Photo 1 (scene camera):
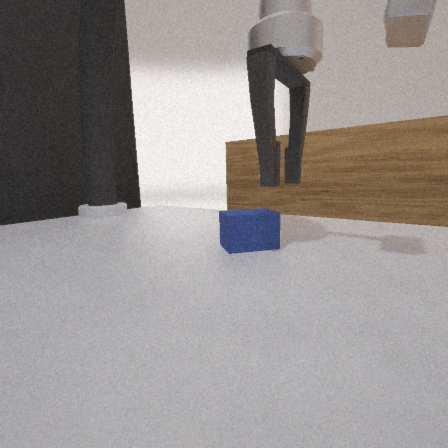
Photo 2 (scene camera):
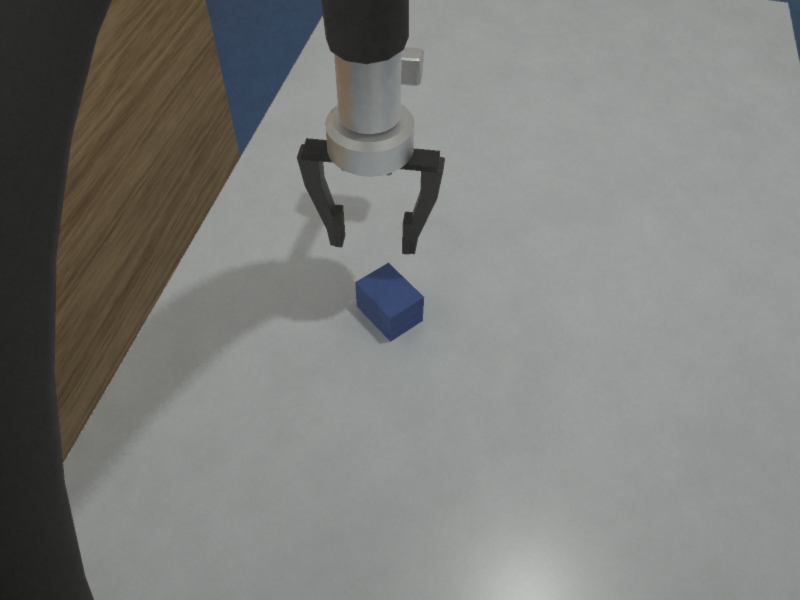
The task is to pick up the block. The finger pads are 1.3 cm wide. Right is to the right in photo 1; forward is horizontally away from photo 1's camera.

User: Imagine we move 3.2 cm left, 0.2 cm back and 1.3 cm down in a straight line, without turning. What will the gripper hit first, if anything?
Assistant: Nothing
